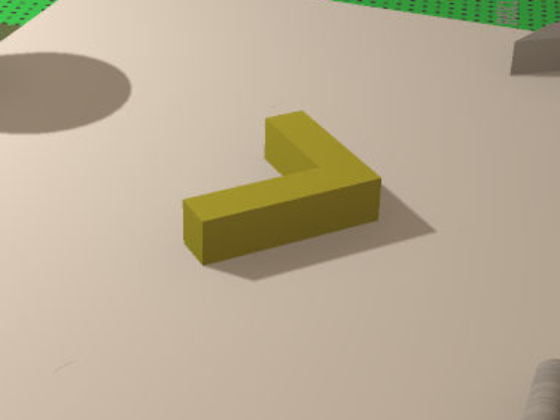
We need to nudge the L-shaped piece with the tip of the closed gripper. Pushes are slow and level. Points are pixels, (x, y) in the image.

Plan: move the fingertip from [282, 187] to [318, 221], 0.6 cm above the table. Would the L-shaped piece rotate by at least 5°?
No.
